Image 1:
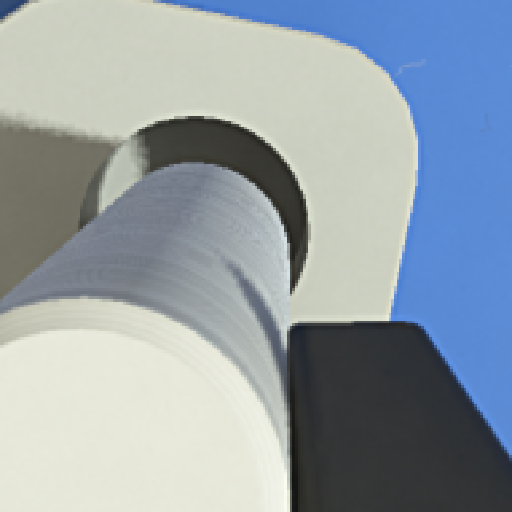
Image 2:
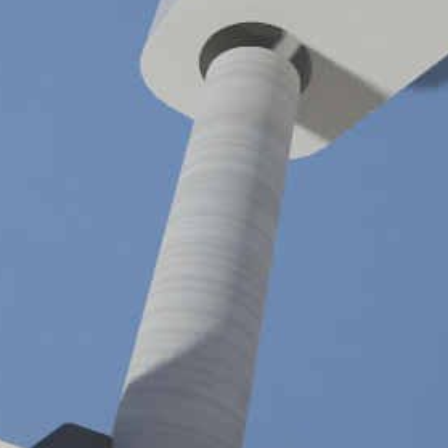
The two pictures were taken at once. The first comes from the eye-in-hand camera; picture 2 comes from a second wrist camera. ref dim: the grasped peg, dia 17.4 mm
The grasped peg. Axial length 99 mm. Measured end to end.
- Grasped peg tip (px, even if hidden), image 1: [194, 257]
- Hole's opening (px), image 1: [194, 231]
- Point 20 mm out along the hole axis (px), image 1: [183, 256]
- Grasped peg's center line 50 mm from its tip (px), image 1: [157, 338]
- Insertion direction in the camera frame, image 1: [-0.01, 0.00, 1.00]
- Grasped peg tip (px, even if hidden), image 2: [253, 79]
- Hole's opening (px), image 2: [254, 68]
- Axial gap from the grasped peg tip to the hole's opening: 4.8 mm
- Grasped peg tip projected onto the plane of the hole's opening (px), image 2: [257, 61]
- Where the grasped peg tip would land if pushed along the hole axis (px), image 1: [196, 251]

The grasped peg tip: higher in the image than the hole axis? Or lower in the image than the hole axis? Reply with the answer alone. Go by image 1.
Lower

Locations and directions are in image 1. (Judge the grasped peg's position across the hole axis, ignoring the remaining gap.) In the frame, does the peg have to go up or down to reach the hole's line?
It has to go up in the frame.

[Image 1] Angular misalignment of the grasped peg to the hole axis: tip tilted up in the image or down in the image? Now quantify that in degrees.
0°

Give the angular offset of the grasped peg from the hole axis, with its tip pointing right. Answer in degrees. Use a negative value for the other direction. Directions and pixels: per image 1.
0
